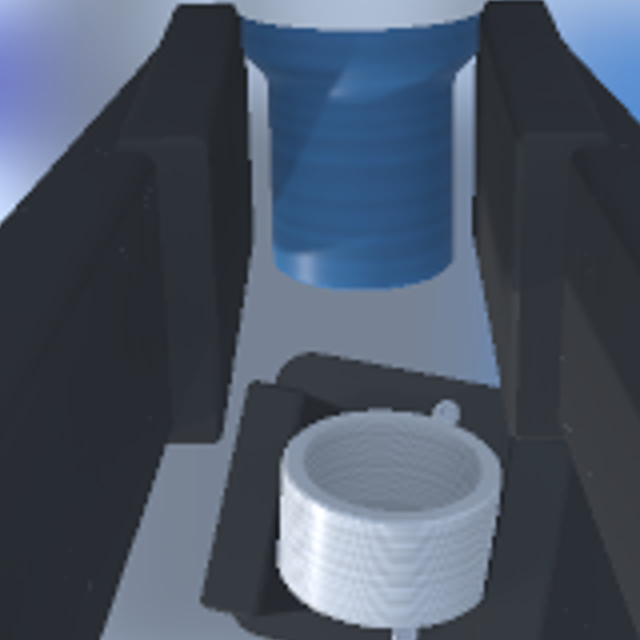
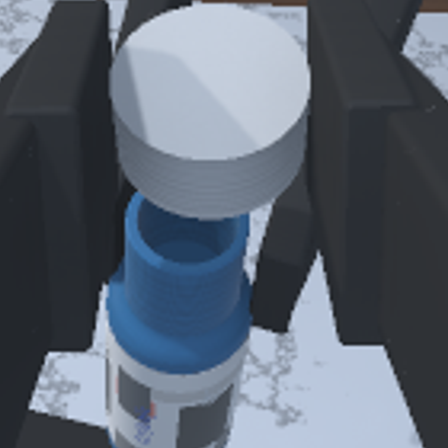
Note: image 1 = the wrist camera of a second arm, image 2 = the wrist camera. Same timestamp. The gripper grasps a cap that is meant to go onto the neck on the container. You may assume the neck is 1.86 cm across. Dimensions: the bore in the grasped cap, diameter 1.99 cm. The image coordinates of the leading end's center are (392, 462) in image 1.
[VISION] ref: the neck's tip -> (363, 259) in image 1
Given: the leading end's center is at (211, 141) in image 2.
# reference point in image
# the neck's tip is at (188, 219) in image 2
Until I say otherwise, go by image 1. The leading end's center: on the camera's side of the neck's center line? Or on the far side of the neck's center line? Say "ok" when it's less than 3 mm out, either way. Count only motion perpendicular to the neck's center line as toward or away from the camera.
Far side

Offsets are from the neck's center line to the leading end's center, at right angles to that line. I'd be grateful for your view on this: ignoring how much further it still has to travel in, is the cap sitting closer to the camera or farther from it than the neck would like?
farther

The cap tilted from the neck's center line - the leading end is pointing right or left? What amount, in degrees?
4° right

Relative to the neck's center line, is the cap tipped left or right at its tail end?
Left
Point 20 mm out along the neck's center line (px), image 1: (366, 435)
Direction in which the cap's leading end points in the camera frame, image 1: [0.06, -0.95, -0.32]
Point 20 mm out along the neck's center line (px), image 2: (195, 137)
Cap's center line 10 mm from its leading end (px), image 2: (210, 92)
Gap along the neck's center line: 25.2 mm
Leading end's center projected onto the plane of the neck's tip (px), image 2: (199, 245)
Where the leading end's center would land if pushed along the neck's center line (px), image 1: (390, 246)

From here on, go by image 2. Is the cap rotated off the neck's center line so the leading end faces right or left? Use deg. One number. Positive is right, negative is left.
4
